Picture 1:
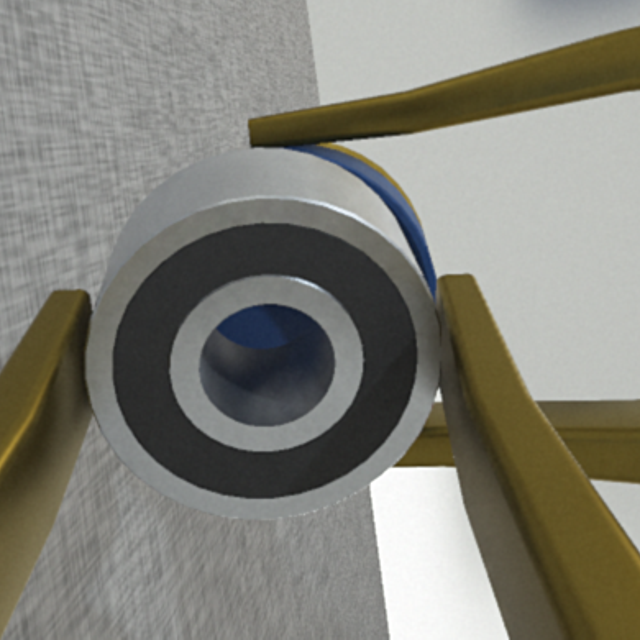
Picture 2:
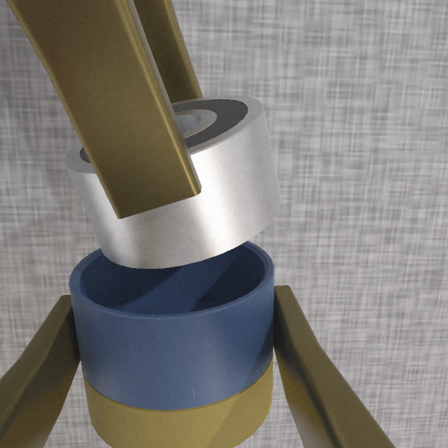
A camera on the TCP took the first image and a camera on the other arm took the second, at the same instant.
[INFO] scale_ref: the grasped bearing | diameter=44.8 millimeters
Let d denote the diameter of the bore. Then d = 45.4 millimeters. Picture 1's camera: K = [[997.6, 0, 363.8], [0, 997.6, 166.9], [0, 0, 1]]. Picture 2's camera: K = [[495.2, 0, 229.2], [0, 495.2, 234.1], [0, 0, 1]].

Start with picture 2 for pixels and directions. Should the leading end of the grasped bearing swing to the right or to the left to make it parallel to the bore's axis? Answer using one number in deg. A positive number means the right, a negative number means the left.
-13
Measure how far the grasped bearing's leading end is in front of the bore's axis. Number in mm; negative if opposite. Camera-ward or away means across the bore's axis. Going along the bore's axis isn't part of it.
-0.8
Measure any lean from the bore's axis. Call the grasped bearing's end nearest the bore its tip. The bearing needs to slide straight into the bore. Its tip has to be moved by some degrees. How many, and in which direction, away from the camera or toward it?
6 degrees, toward the camera.
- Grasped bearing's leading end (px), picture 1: (262, 295)
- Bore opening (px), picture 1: (282, 308)
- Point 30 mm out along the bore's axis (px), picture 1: (259, 359)
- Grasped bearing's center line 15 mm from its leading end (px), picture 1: (266, 341)
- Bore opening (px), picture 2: (173, 265)
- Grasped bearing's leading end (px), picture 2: (190, 215)
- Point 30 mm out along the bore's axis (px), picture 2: (165, 145)
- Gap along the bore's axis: 12.7 mm
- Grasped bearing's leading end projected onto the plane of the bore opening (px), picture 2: (192, 263)
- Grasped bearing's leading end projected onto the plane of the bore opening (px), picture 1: (272, 279)
